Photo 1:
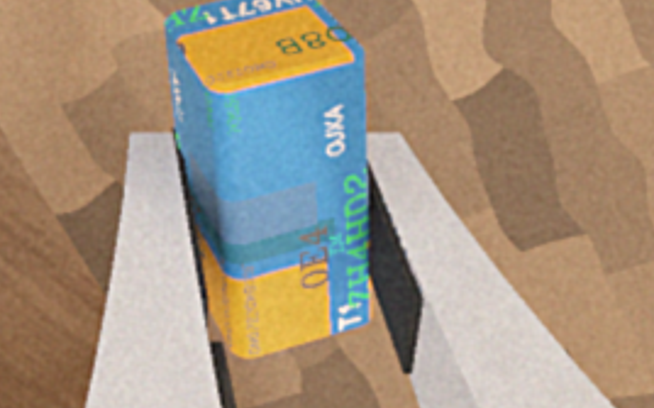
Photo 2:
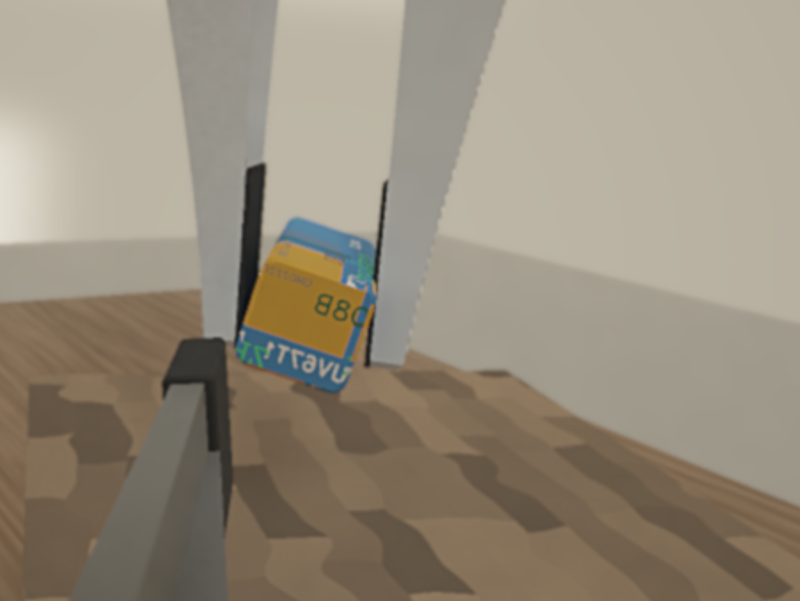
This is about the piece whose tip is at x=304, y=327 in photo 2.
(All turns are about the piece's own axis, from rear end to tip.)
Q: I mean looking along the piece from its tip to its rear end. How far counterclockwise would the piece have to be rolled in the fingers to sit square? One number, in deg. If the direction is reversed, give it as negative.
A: 14
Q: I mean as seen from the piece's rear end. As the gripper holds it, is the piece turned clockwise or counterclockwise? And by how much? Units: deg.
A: counterclockwise, 14°
